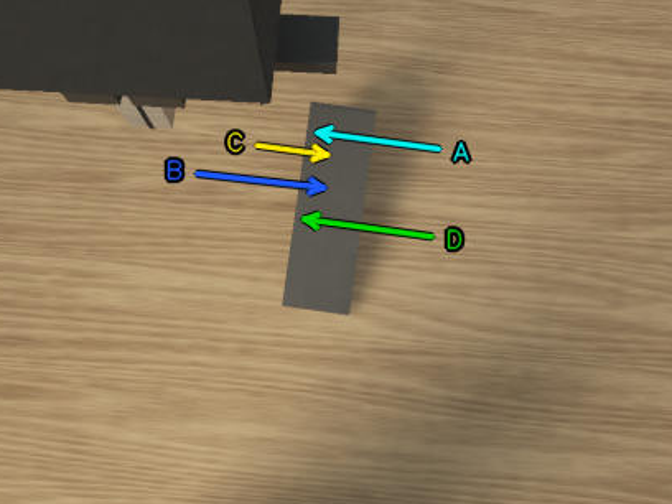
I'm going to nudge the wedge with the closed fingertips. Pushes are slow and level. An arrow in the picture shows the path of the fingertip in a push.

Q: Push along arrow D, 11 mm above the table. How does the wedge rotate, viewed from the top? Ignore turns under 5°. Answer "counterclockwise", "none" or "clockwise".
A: clockwise
